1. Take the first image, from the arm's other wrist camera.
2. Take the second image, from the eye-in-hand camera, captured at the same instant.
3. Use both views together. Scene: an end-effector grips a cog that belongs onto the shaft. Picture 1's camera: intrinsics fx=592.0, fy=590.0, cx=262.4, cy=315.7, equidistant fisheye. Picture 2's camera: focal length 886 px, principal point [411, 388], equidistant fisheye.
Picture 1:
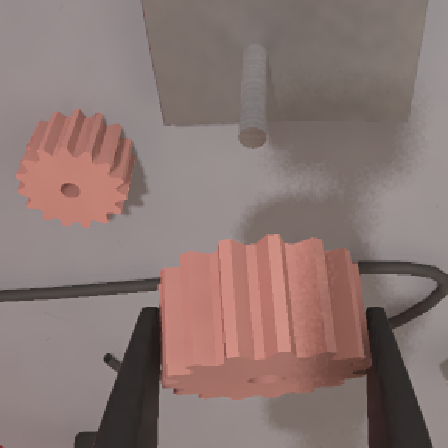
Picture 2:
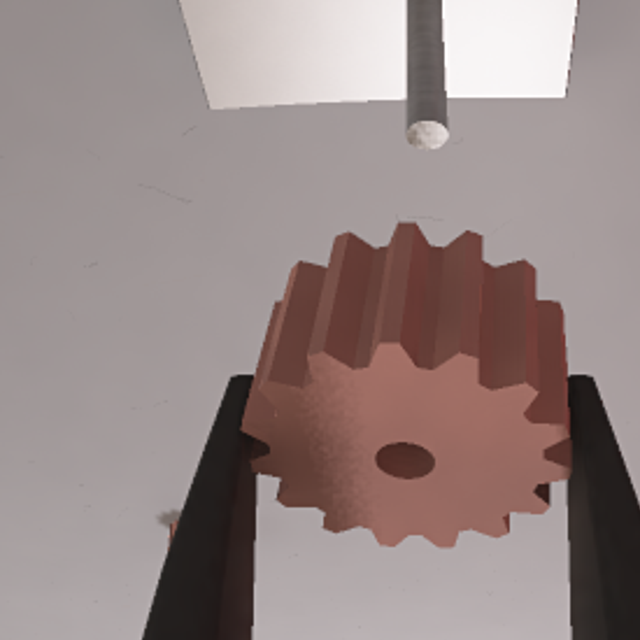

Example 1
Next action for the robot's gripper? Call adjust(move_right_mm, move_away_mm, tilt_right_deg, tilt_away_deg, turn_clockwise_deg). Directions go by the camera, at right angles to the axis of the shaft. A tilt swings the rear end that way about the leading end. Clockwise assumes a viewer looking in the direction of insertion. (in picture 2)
adjust(1.8, 2.6, 5, 14, 0)
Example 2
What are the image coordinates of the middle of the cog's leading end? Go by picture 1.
[258, 279]
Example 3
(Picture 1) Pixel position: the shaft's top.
[252, 137]
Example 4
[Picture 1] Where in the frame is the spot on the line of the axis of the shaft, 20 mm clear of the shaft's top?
[250, 195]
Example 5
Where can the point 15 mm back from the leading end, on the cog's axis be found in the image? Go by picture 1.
[264, 350]
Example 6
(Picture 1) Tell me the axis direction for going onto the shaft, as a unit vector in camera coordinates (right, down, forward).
[0.01, -0.84, 0.54]
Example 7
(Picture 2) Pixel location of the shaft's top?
[427, 135]
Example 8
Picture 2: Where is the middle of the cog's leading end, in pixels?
[418, 339]
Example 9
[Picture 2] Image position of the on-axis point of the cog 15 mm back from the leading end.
[409, 423]
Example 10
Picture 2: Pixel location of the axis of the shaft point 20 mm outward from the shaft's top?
[429, 229]
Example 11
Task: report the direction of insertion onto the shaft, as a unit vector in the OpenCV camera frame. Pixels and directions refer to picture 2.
[-0.01, -0.89, 0.46]
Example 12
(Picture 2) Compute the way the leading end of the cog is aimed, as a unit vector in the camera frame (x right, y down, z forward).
[0.08, -0.74, 0.66]
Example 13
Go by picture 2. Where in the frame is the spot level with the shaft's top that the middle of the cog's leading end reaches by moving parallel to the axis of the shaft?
[415, 124]
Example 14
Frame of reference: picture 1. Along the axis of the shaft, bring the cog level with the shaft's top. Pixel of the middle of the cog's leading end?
[260, 145]
